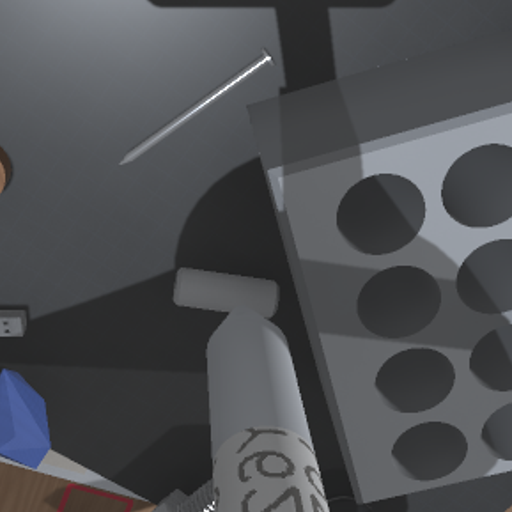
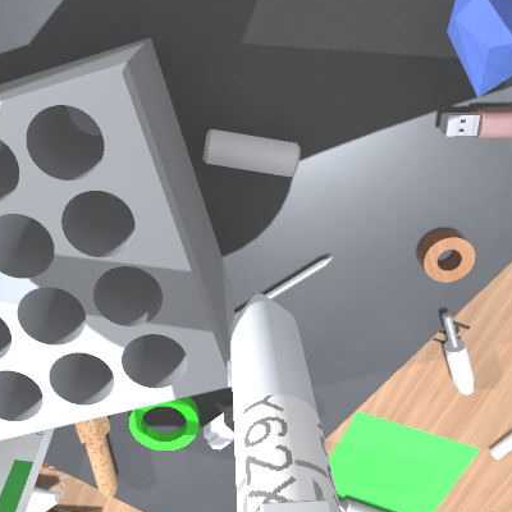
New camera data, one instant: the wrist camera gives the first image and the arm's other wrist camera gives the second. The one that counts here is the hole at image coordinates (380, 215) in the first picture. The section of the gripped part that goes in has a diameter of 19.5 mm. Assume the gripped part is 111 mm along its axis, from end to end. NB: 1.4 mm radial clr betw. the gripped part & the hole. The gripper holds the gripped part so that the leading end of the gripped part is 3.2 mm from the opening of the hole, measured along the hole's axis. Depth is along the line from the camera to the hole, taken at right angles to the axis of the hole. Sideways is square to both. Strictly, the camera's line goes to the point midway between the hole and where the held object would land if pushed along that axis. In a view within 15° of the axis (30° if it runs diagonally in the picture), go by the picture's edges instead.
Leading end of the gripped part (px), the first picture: (241, 312)
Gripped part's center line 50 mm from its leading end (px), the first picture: (261, 448)
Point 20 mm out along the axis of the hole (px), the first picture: (404, 250)
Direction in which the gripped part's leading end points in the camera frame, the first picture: [-0.01, -0.39, 0.92]
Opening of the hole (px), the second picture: (154, 361)
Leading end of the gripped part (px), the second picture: (259, 300)
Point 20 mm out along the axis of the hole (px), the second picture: (148, 402)
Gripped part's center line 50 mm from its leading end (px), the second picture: (275, 412)
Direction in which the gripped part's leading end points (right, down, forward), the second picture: [0.01, -0.40, 0.92]
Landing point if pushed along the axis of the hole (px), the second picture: (258, 294)
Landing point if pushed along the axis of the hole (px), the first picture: (240, 306)

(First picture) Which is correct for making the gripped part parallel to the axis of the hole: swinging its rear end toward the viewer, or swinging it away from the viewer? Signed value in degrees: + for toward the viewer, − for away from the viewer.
0

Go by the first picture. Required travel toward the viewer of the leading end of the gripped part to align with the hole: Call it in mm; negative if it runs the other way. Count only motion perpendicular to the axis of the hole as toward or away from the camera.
+12.1

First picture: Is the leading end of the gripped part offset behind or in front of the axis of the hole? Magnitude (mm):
Behind, 12.1 mm
